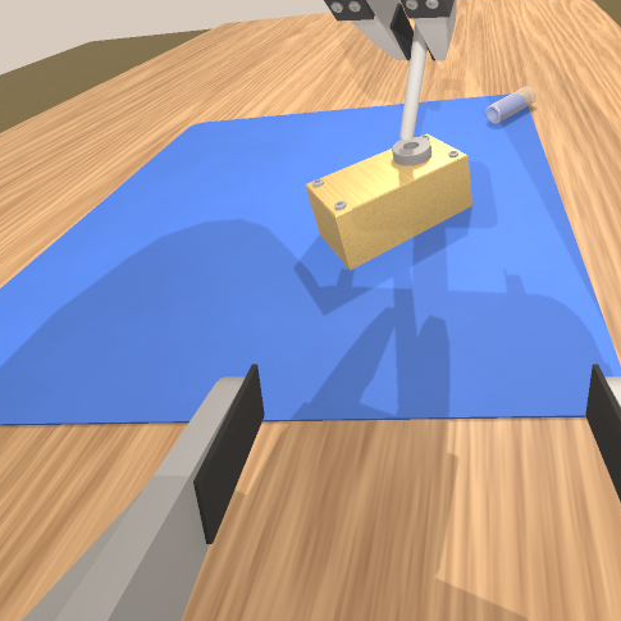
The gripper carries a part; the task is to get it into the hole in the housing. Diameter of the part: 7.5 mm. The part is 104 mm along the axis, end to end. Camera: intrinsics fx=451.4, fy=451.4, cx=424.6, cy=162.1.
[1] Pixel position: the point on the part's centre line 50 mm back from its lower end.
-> x=419, y=47
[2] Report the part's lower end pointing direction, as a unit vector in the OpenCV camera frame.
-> [-0.15, 0.80, 0.58]
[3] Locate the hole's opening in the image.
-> x=411, y=145
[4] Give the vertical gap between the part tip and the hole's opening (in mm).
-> 5.5 mm
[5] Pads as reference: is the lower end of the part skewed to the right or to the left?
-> left
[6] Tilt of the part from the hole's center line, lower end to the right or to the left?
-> left
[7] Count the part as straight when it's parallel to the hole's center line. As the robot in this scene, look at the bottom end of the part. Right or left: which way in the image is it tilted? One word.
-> left
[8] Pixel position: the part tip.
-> x=406, y=136
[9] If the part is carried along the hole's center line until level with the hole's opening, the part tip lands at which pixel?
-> x=408, y=145
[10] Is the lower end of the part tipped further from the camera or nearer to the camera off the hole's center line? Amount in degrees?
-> further, 8°
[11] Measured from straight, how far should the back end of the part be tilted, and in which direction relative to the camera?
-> 8°, away from the camera
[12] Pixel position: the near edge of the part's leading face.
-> x=406, y=140
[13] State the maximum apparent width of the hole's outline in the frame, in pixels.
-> 16 px
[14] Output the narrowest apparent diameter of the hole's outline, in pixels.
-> 7 px
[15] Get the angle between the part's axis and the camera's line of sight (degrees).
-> 57°
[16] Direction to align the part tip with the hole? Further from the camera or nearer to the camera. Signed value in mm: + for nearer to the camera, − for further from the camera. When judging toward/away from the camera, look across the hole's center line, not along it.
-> +0.5
